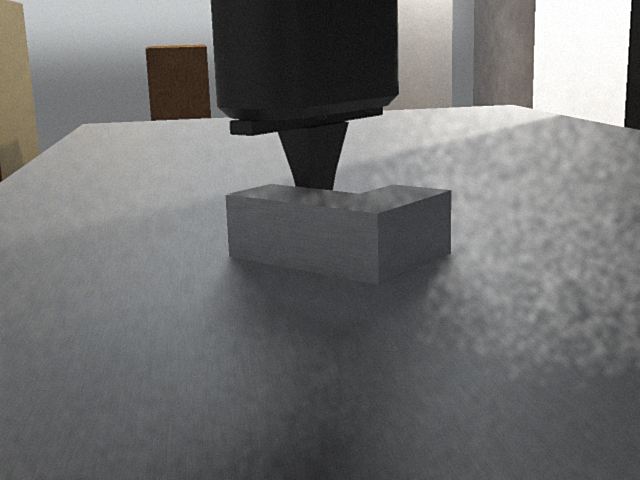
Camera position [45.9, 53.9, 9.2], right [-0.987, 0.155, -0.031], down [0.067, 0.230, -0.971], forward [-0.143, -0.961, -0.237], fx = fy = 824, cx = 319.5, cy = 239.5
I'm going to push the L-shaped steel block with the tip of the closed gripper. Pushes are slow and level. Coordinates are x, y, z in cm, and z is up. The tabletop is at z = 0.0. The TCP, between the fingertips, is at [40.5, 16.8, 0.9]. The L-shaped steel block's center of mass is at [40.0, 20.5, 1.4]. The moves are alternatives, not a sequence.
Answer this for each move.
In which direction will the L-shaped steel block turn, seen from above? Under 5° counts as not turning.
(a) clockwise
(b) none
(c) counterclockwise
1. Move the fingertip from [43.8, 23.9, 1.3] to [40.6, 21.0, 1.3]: b
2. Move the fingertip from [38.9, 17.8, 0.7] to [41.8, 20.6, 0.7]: c
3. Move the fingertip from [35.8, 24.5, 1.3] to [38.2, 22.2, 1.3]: b
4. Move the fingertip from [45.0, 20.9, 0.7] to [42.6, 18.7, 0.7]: a
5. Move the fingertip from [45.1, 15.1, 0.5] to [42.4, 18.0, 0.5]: b
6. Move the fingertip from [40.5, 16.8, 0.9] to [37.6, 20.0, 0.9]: a
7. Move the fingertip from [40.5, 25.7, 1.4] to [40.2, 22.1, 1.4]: c
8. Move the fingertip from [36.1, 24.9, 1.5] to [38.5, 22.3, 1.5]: b
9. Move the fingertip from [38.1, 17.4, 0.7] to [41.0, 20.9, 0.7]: c
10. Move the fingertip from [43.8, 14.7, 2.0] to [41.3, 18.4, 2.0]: b
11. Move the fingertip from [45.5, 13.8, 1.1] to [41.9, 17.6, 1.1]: b
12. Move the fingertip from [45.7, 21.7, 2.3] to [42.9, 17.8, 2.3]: a
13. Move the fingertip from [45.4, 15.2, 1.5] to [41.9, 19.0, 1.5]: b
